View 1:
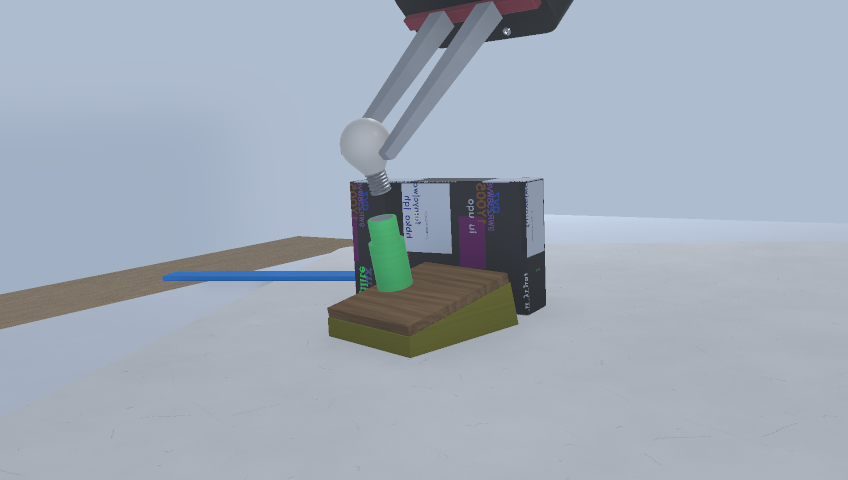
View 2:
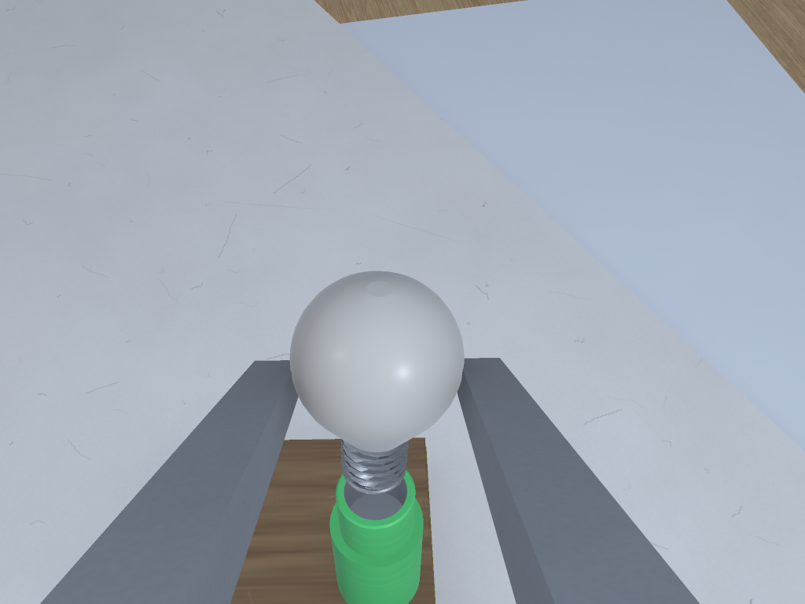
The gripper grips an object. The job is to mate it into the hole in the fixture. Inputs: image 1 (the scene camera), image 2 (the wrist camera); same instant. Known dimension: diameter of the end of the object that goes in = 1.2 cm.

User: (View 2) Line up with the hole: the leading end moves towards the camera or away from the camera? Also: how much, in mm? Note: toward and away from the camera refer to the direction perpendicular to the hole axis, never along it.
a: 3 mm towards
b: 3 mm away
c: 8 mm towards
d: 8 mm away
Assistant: b
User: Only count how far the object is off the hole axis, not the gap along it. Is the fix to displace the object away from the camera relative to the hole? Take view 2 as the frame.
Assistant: Yes
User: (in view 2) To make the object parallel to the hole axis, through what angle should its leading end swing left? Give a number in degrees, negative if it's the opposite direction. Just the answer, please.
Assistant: -2
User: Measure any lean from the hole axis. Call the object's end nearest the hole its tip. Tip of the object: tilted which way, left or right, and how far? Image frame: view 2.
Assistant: 2° to the left
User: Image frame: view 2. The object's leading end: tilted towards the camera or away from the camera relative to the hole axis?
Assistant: towards
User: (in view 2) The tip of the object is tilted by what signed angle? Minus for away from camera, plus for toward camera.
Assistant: +7°
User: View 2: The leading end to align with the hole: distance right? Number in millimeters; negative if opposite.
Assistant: 0
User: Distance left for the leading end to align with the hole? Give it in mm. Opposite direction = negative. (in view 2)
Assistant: 0
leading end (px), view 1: (381, 191)
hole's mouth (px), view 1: (381, 218)
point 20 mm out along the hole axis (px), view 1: (374, 182)
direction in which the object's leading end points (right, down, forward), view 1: [0.29, 0.90, 0.31]
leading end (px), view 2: (373, 469)
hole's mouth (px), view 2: (375, 490)
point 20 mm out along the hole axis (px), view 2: (373, 433)
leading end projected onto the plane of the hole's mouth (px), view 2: (375, 506)
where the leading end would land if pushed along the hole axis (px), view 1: (386, 216)
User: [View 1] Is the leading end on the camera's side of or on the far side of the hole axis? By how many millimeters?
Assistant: far side, 2 mm
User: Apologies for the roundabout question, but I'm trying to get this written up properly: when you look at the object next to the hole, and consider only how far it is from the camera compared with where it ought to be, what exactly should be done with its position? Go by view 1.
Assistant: Move it closer to the camera
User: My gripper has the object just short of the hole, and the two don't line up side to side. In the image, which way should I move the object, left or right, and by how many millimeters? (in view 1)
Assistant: Left, 3 mm
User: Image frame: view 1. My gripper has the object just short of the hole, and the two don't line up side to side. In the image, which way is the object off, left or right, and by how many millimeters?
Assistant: Right, 3 mm
